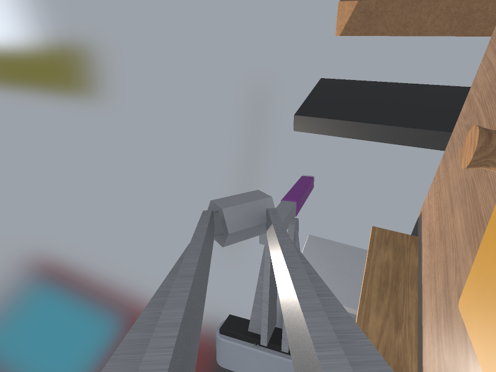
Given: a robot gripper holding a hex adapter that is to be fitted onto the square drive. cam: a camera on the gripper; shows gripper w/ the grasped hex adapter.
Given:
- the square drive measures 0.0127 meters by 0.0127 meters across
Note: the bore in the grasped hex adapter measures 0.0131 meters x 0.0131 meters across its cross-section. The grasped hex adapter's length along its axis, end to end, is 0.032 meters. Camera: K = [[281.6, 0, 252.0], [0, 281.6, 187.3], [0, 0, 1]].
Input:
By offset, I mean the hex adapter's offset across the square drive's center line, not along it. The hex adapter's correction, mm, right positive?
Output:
-1.4 mm

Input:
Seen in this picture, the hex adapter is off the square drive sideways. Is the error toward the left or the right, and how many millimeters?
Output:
Toward the right, 1.4 mm

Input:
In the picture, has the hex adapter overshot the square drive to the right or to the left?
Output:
It has overshot to the right.

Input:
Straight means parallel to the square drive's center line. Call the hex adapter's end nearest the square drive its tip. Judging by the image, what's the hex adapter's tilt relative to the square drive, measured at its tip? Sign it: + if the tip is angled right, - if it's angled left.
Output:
34°

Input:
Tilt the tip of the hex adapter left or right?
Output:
Left

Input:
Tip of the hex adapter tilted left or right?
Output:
Right

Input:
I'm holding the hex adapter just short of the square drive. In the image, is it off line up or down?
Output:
up

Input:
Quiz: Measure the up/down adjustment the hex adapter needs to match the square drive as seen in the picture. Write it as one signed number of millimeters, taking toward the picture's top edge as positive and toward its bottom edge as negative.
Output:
-23.9 mm

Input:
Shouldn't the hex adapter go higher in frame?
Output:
No

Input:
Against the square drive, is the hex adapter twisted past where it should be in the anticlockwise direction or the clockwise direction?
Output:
anticlockwise

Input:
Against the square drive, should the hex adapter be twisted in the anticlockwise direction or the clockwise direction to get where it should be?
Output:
clockwise
